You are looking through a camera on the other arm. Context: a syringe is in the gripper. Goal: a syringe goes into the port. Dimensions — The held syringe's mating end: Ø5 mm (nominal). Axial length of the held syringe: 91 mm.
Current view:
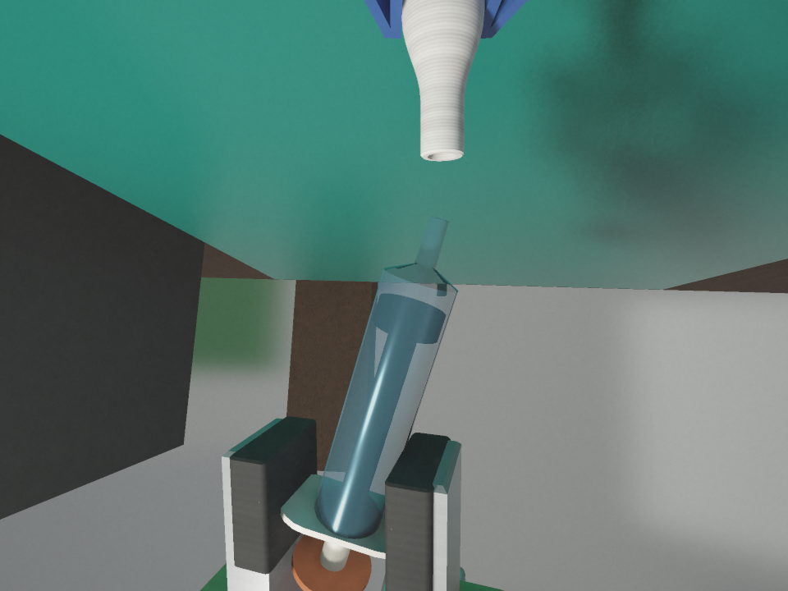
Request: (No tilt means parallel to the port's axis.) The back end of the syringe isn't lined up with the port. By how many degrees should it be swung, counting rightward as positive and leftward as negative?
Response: +18°
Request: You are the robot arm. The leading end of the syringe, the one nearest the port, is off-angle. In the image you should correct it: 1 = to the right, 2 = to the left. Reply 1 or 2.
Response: 2
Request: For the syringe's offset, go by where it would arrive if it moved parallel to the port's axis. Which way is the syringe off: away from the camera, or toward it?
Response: toward
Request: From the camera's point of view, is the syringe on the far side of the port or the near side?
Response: The near side
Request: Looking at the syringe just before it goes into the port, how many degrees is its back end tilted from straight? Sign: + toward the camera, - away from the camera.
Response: -3°
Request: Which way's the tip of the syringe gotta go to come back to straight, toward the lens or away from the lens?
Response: Away
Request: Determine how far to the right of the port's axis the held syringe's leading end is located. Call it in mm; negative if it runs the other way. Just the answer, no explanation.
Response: 0
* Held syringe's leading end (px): (439, 218)
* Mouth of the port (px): (442, 156)
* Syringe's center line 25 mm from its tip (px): (405, 327)
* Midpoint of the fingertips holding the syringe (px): (345, 445)
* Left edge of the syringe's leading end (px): (431, 216)
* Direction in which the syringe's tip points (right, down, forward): [0.28, -0.94, -0.19]
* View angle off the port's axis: 77°
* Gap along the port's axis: 13 mm
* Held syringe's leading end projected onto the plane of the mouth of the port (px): (440, 154)
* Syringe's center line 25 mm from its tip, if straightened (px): (439, 334)
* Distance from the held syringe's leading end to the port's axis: 2 mm
